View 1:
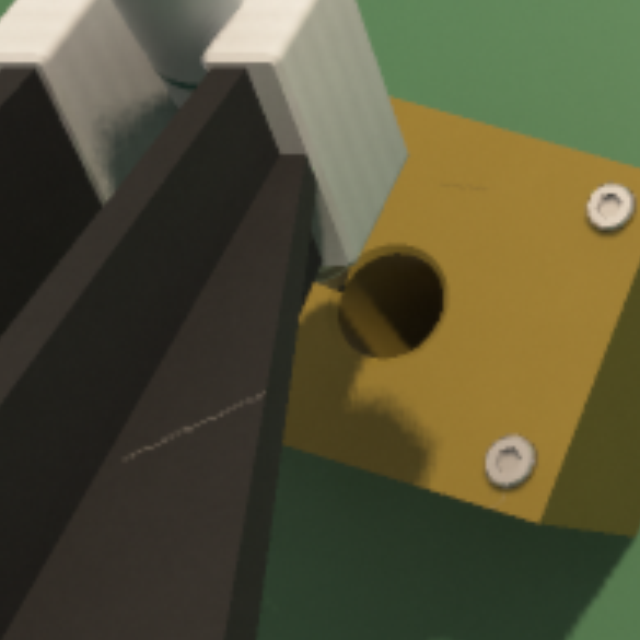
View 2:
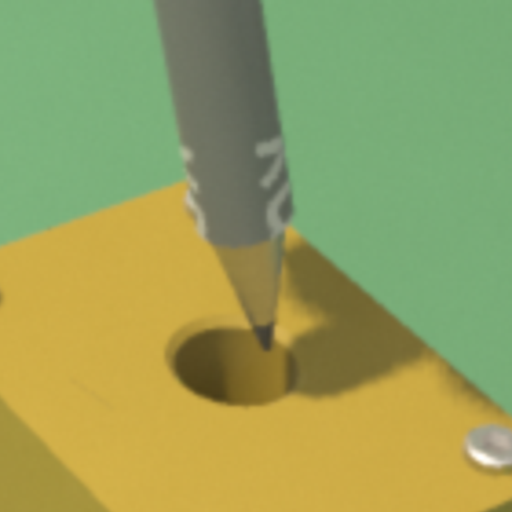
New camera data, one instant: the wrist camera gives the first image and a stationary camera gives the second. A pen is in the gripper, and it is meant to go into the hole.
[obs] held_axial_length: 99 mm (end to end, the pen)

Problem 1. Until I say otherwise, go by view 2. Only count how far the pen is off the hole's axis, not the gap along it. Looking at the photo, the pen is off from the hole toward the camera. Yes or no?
Yes
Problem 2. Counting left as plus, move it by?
2.7 mm
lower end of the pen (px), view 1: x=341, y=288
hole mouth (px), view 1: x=387, y=304
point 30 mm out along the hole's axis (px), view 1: x=270, y=259
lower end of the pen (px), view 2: x=267, y=348
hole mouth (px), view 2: x=237, y=359
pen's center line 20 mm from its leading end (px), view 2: x=237, y=176
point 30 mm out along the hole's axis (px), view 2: x=280, y=98
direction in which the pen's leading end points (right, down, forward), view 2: [0.24, 0.68, 0.70]
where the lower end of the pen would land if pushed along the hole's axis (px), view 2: x=261, y=383
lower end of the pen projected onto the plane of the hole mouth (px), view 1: x=356, y=294
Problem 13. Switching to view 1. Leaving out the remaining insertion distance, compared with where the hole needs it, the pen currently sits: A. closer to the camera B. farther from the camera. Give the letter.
B
